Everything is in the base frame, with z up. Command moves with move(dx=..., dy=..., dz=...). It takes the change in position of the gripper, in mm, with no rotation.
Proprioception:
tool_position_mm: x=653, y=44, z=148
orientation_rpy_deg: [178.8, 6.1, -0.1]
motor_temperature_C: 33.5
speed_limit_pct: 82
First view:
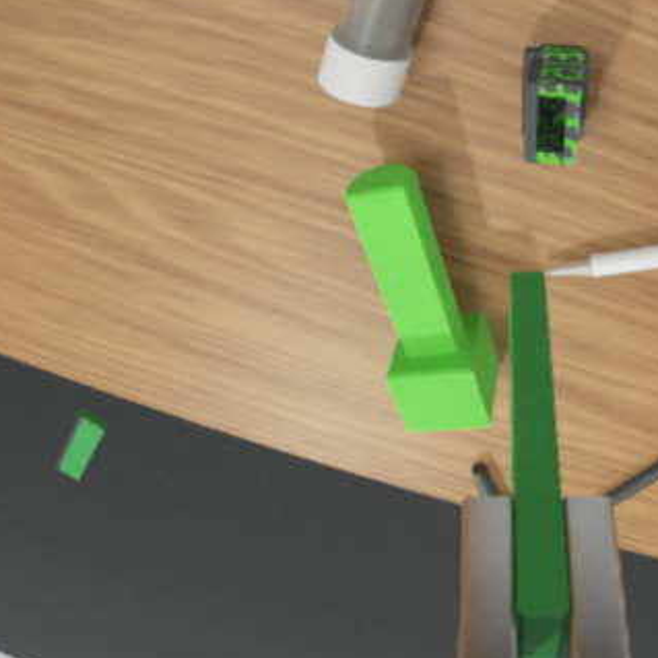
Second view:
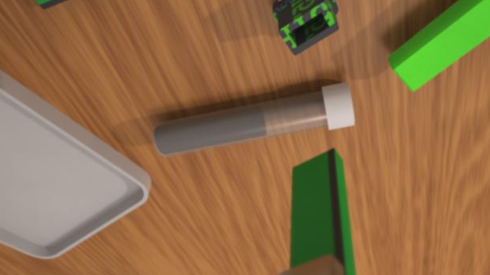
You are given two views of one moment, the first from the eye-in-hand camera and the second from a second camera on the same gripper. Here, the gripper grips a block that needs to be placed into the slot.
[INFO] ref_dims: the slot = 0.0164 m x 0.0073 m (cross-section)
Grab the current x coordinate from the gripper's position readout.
653 mm
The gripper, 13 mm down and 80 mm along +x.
move(dx=80, dy=0, dz=-13)
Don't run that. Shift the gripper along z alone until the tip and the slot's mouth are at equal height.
move(dx=0, dy=0, dz=-79)
